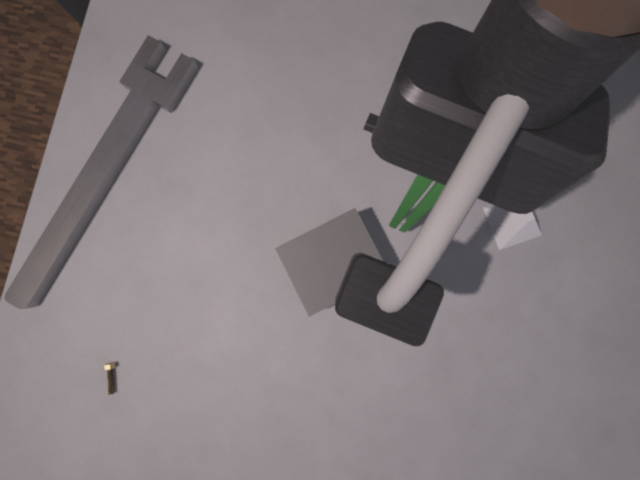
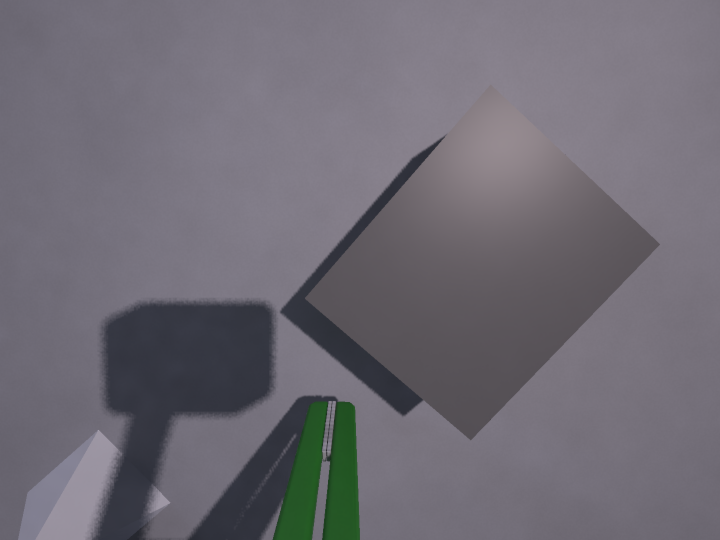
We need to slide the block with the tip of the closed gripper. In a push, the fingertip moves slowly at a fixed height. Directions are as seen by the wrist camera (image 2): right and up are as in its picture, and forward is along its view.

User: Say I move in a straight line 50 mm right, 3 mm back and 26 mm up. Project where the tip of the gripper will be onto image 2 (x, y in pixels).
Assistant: (478, 331)

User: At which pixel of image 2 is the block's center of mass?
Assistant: (460, 266)

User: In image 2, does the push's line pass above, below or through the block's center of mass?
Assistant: Below it

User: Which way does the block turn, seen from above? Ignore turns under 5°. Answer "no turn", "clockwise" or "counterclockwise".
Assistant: counterclockwise

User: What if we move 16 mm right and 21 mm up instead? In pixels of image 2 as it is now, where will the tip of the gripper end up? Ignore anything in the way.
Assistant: (378, 345)

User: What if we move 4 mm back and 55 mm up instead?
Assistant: (331, 246)

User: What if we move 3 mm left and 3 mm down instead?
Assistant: (324, 412)
